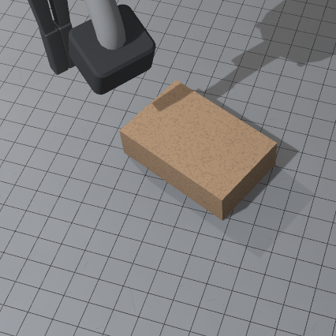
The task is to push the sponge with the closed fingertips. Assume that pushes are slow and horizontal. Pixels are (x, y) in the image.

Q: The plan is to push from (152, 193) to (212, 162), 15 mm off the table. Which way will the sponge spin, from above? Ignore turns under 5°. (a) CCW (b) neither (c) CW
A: a
